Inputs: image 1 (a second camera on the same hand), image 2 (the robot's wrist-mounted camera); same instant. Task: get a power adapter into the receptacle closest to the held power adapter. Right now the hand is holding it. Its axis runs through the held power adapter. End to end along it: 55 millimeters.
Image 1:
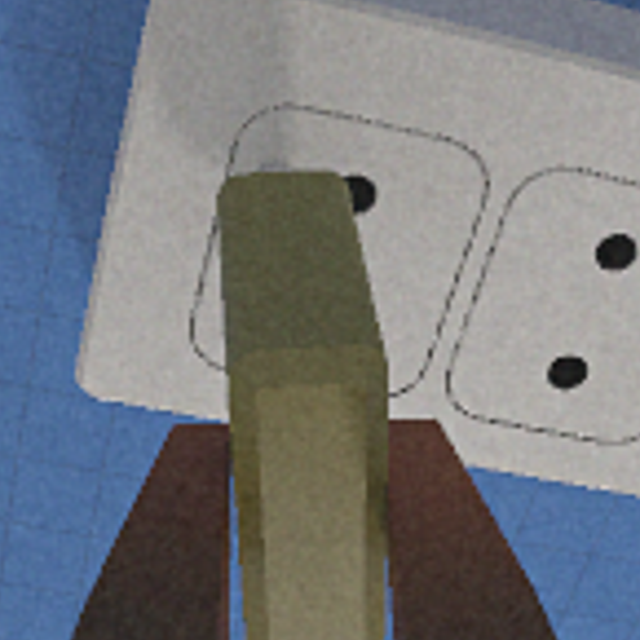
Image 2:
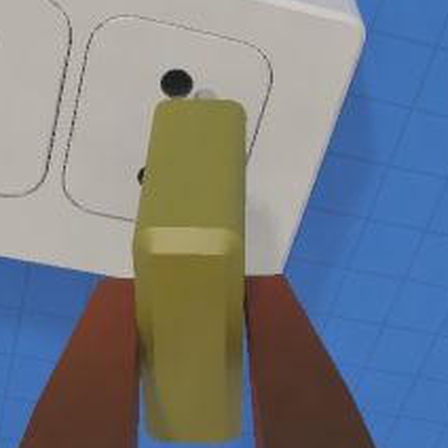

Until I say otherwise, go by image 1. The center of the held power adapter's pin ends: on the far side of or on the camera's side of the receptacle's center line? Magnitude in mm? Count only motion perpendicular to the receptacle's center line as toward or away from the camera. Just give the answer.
3.0 mm to the camera's side

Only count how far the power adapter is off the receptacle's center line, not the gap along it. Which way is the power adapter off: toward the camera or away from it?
Toward the camera, 3.0 mm.

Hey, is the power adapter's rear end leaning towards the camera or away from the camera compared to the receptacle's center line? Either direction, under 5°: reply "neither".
neither

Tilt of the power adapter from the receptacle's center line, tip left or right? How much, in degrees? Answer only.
4° left

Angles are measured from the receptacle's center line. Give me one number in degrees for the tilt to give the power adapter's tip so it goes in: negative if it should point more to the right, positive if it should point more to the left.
-4°

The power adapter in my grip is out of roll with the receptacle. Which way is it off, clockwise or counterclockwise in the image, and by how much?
Counterclockwise, by 15°.

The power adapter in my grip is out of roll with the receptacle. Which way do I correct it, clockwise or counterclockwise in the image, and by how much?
Clockwise, by 15°.

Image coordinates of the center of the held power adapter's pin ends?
(276, 242)

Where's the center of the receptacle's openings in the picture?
(335, 260)

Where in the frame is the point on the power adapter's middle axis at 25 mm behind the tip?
(290, 355)

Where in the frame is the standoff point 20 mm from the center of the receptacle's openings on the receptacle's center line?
(340, 350)

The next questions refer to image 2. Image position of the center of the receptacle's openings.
(164, 132)

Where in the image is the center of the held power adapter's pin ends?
(206, 147)

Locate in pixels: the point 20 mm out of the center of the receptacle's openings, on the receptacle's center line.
(163, 194)

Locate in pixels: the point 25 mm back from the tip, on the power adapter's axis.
(200, 228)

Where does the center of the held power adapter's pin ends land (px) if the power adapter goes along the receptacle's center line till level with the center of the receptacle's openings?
(206, 146)

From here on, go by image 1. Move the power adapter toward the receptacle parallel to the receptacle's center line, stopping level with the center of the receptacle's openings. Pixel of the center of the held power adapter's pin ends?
(276, 241)
